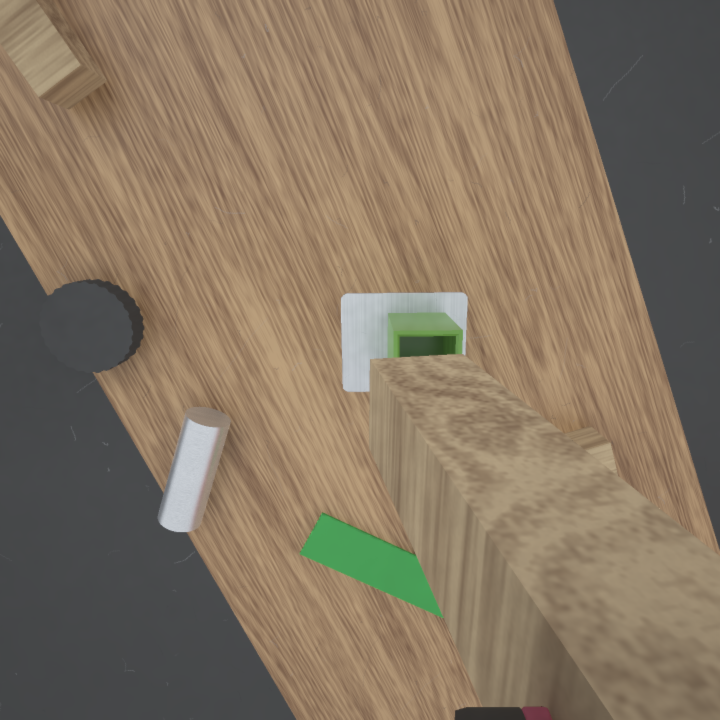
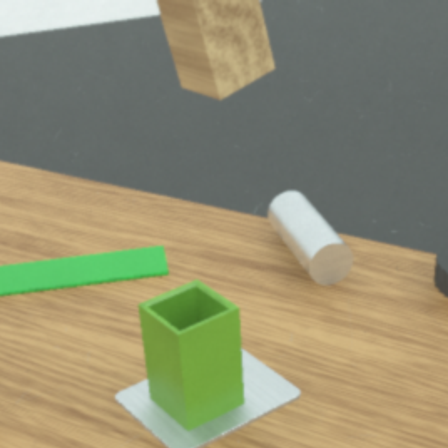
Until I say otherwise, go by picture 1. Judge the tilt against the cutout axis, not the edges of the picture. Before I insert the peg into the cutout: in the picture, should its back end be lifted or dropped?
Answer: Lifted

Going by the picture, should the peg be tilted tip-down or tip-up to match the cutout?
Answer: tip-down

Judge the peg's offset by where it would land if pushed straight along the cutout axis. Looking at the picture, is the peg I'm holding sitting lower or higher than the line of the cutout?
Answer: higher

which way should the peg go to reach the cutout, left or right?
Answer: right

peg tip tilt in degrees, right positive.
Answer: -11

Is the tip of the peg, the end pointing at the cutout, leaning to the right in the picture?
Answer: No
